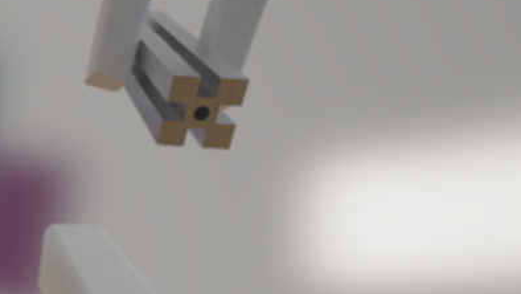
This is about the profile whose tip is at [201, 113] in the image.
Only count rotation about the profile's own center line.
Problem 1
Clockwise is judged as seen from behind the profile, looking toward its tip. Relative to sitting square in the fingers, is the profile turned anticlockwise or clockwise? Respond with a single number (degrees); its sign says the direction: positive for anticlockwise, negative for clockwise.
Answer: -11
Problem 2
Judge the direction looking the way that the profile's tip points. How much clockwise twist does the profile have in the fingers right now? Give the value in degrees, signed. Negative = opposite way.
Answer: 11
